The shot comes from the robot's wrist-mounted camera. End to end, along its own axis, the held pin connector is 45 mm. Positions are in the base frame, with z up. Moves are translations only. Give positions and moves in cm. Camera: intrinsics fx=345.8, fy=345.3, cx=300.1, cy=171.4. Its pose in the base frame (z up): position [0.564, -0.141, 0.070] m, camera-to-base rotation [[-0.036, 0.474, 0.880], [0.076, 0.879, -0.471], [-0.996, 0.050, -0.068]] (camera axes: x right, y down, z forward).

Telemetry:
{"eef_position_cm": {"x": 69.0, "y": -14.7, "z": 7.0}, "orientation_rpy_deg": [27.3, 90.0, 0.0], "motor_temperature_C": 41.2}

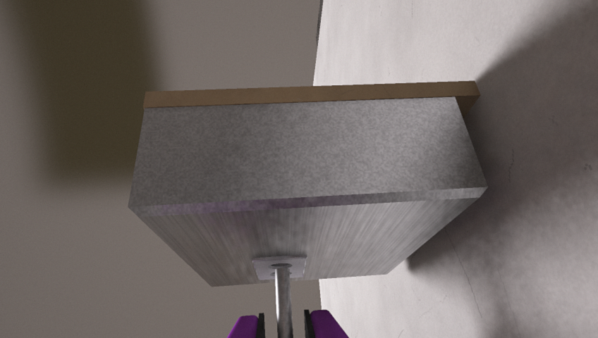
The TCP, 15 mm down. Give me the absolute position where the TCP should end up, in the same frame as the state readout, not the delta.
{"x": 69.0, "y": -14.7, "z": 5.5}
